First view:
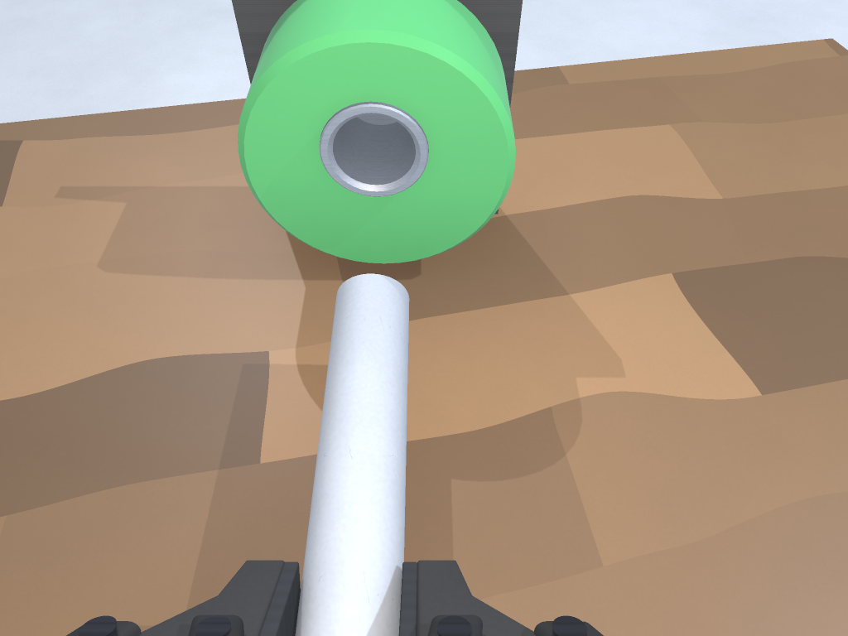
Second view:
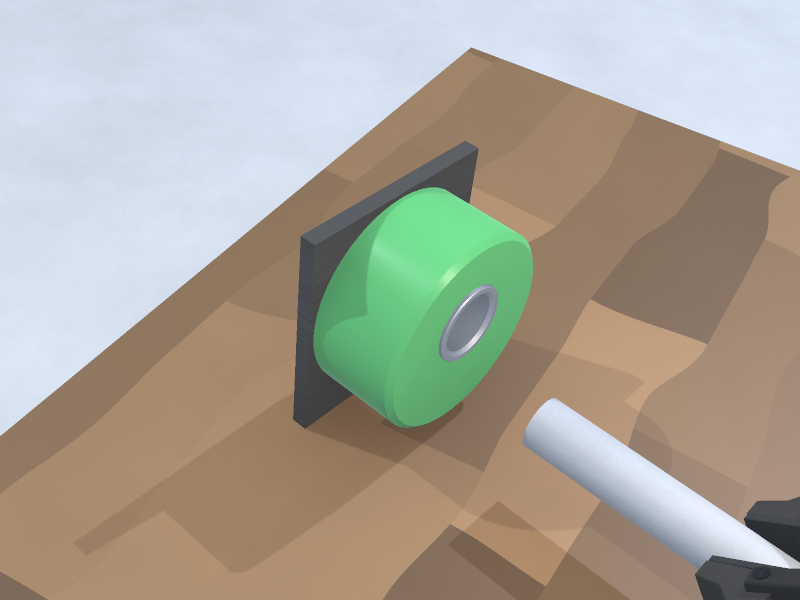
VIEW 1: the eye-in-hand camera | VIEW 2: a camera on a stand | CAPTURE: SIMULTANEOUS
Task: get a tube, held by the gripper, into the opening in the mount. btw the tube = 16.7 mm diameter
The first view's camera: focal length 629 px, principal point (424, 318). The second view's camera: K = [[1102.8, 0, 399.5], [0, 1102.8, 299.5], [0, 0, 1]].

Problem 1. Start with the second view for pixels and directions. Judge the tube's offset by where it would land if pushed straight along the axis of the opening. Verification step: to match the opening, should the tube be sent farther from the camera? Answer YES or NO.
NO
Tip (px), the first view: (373, 299)
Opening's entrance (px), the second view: (471, 324)

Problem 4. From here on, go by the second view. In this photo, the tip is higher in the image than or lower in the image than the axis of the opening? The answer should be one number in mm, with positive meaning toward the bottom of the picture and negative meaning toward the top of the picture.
+12.3

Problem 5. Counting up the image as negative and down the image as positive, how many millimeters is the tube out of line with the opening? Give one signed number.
+12.3 mm
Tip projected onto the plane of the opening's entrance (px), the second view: (463, 368)
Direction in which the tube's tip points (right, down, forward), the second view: [-0.74, -0.50, 0.45]
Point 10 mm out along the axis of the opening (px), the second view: (497, 342)
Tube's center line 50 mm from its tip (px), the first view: (358, 506)
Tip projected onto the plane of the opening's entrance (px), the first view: (378, 214)
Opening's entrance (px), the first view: (374, 154)
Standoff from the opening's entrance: 29.5 mm
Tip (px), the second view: (539, 422)
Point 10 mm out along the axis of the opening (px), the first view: (371, 180)
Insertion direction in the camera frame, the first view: [0.00, -0.76, 0.65]
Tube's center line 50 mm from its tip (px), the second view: (685, 522)
